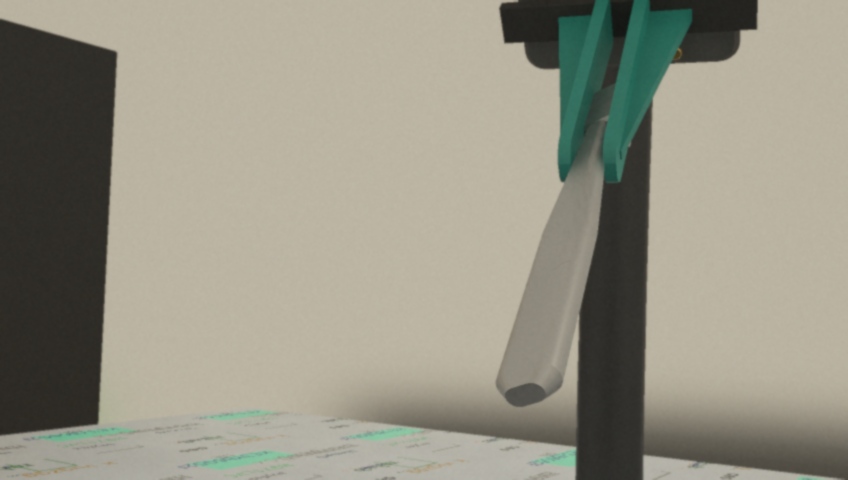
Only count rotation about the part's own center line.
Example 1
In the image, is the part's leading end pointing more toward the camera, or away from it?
Toward
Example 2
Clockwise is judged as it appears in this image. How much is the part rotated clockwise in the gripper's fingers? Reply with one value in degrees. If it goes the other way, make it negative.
-24
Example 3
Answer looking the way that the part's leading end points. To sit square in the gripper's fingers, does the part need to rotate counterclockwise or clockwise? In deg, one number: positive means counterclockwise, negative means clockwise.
24
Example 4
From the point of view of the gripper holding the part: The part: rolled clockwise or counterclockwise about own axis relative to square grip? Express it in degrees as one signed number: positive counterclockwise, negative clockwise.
-24
